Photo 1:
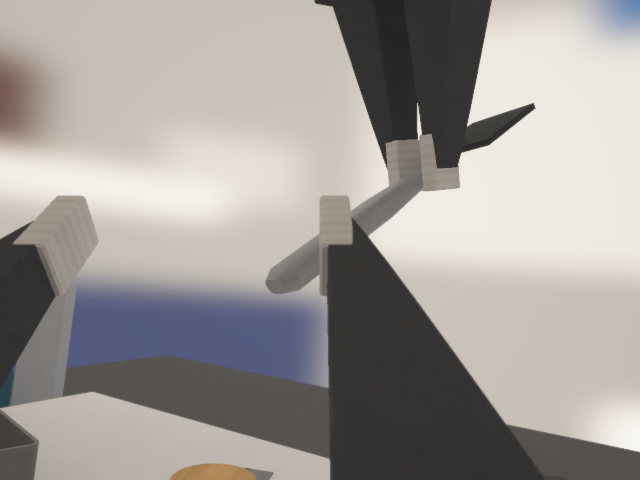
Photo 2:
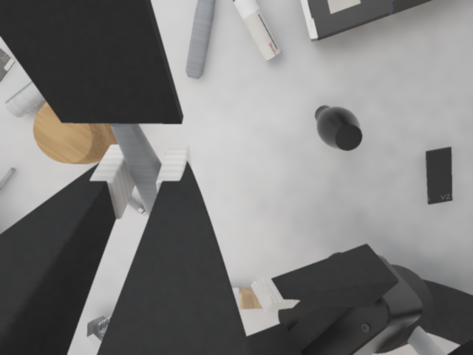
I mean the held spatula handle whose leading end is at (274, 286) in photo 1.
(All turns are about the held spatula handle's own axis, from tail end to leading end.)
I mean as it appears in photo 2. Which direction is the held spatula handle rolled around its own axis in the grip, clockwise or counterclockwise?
clockwise

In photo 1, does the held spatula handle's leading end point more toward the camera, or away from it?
toward

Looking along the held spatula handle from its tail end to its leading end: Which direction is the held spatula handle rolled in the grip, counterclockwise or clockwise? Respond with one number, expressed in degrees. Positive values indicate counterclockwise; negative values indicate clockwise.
-4.4
